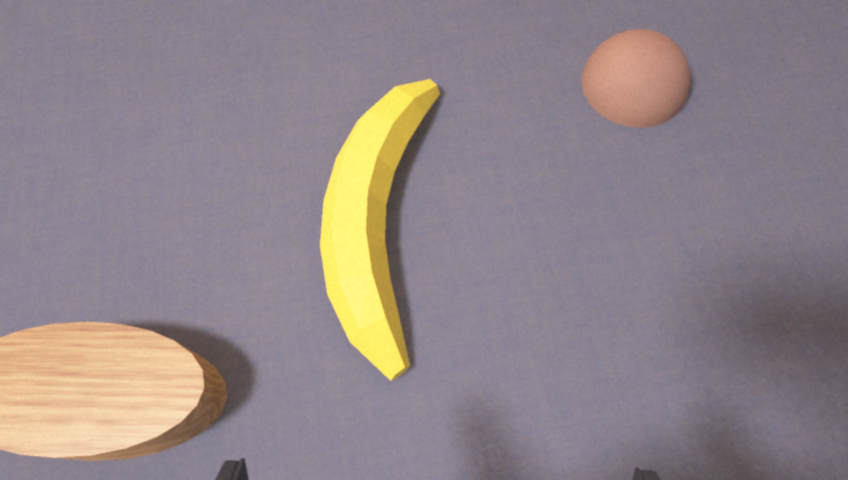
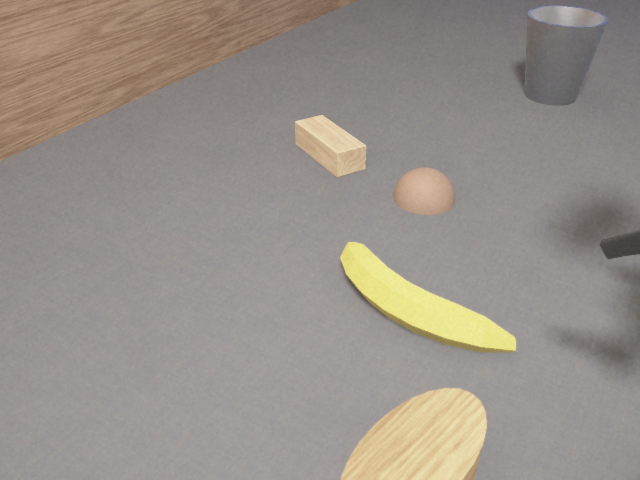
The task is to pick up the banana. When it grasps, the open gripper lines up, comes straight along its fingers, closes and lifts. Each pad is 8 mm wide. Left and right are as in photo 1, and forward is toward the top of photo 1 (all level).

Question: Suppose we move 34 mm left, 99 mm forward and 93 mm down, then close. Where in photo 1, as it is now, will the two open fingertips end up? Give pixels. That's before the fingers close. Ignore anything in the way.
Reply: (261, 221) and (445, 223)

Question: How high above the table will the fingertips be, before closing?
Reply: 11 mm

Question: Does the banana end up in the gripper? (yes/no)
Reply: yes

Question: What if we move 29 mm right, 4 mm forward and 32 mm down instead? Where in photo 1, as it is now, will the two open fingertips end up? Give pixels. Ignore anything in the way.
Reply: (402, 458) and (708, 465)

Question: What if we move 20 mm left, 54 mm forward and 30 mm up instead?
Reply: (130, 164) and (530, 167)

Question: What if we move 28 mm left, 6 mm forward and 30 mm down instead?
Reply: (178, 450) and (479, 457)

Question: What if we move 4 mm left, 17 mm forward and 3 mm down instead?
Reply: (242, 390) and (598, 397)

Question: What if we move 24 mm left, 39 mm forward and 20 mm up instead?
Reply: (119, 254) and (509, 260)

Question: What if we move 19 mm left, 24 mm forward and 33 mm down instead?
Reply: (223, 381) and (508, 386)
